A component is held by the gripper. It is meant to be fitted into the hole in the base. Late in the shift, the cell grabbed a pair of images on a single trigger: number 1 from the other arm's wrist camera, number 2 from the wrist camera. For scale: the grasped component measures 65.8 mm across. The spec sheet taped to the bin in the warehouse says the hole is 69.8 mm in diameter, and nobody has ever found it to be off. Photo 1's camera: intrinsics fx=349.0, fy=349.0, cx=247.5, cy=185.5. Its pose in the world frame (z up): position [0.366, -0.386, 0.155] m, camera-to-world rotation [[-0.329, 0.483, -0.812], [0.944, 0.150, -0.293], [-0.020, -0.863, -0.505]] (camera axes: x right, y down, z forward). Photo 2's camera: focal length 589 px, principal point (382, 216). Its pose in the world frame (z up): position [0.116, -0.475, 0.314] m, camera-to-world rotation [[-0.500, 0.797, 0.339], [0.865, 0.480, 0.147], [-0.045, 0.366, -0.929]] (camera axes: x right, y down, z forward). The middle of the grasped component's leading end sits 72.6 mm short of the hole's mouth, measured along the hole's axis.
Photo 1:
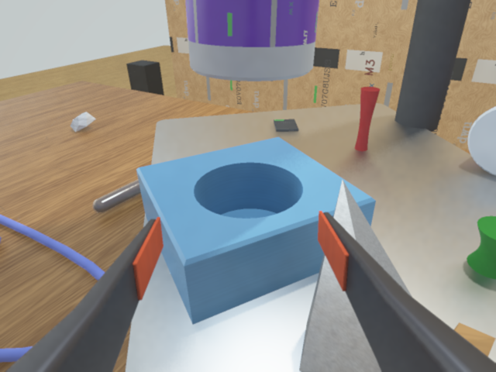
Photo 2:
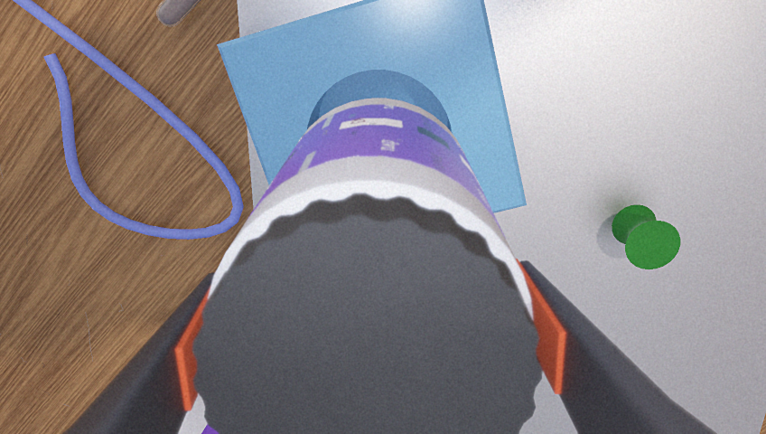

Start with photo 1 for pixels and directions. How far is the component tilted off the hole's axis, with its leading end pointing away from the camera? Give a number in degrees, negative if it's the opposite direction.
-2
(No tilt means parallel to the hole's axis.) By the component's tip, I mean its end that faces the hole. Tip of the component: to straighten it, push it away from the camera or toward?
Away
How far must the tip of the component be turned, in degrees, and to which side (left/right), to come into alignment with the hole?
2 degrees, right
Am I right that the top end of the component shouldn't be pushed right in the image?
Yes
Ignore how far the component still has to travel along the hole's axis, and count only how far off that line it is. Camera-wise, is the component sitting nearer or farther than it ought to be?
farther
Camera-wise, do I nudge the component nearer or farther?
nearer
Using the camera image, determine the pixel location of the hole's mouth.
(248, 186)
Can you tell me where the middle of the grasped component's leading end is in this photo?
(251, 68)
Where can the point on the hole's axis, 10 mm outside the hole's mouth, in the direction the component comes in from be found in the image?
(247, 172)
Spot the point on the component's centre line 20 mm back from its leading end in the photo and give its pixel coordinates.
(251, 28)
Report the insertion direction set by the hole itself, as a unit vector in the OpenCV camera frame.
[0.02, 0.86, 0.51]
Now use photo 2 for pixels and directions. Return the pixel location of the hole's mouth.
(379, 144)
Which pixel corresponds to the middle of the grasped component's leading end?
(378, 189)
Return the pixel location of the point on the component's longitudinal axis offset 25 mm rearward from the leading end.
(377, 213)
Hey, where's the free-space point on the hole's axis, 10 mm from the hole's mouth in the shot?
(377, 150)
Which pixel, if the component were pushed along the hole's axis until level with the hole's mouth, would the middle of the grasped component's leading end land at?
(386, 140)
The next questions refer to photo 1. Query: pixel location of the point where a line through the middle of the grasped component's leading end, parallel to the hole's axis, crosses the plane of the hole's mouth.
(253, 184)
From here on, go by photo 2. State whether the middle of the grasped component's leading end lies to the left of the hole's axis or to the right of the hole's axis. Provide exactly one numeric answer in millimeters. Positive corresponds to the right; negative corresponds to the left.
4
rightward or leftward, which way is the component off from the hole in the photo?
rightward
